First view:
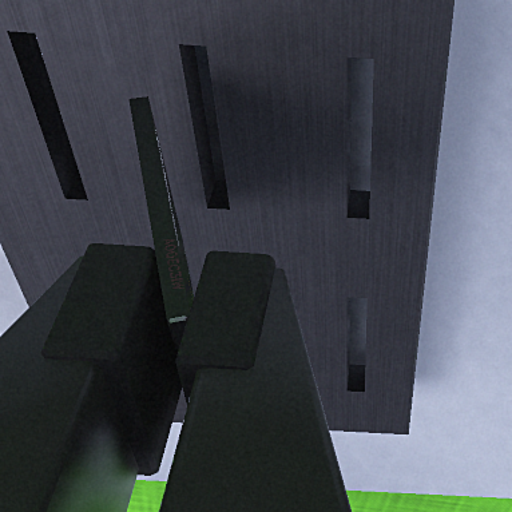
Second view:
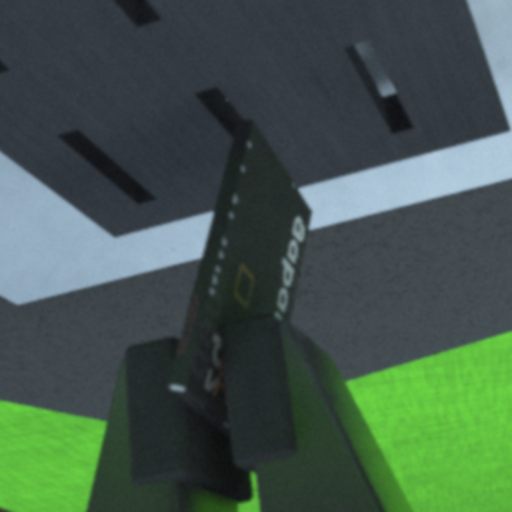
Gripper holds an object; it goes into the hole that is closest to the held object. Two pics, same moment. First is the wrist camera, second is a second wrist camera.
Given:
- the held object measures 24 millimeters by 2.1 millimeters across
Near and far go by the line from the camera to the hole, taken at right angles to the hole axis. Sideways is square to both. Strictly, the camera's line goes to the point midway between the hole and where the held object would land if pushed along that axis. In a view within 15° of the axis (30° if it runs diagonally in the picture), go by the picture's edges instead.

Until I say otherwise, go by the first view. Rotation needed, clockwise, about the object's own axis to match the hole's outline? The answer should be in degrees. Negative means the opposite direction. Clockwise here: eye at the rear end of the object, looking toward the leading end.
0
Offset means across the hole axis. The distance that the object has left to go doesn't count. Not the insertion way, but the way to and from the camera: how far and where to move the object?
3.1 mm closer to the camera
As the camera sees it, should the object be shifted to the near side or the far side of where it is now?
the near side
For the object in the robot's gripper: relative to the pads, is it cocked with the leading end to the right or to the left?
Left
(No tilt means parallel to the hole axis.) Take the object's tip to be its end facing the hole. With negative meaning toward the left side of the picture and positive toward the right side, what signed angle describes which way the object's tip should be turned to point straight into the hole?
+20°
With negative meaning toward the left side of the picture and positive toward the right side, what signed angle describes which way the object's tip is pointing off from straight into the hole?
-20°
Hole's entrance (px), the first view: (206, 134)
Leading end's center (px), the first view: (158, 174)
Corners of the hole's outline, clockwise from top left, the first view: (178, 44), (206, 46), (230, 209), (207, 208)
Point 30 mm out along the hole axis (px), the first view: (148, 303)
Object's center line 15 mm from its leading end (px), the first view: (175, 264)
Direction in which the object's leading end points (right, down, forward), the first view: [-0.31, -0.79, 0.53]
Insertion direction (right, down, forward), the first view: [0.01, -0.75, 0.67]
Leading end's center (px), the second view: (278, 167)
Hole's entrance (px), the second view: (240, 131)
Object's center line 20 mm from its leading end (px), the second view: (242, 318)
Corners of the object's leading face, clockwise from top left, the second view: (238, 118), (254, 119), (313, 210), (298, 209)
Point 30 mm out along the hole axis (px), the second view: (272, 356)
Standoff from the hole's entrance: 7.3 mm
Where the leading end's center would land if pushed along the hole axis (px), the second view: (269, 118)
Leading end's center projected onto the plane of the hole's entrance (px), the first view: (171, 140)
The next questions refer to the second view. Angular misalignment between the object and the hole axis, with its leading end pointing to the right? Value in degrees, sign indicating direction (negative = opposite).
+20
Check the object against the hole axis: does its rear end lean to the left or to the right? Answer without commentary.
Left
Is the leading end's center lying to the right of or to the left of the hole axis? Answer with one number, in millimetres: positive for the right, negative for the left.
+4.2
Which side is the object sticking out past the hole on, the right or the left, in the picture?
right
